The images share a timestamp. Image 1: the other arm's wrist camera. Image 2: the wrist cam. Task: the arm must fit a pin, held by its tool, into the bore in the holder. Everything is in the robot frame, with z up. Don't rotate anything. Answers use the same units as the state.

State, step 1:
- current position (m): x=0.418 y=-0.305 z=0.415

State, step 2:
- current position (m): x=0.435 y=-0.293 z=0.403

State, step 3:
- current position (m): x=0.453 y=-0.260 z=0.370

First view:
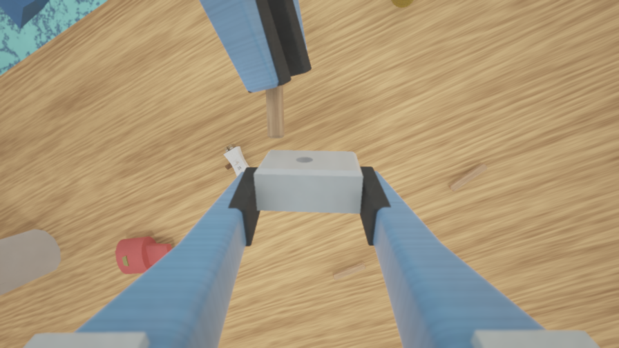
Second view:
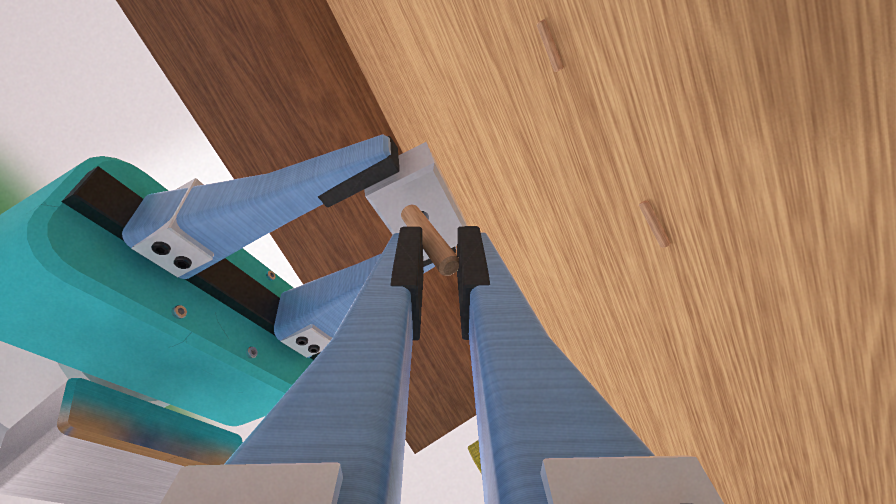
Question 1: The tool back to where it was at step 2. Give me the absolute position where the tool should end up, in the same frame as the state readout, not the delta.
x=0.435 y=-0.293 z=0.403
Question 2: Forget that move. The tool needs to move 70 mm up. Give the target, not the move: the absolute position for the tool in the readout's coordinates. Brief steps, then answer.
Now at x=0.453 y=-0.260 z=0.370
Move by x=0.000 y=0.000 z=0.070
x: 0.453 + 0.000 = 0.453
y: -0.260 + 0.000 = -0.260
z: 0.370 + 0.070 = 0.440
Answer: x=0.453 y=-0.260 z=0.440
